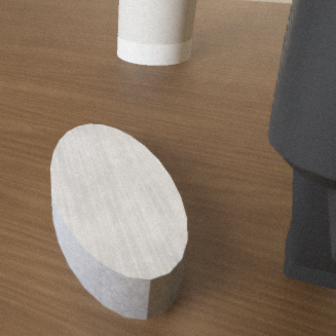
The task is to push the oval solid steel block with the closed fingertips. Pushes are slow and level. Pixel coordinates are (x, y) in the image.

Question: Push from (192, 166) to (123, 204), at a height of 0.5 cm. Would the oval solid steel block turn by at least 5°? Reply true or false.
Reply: false
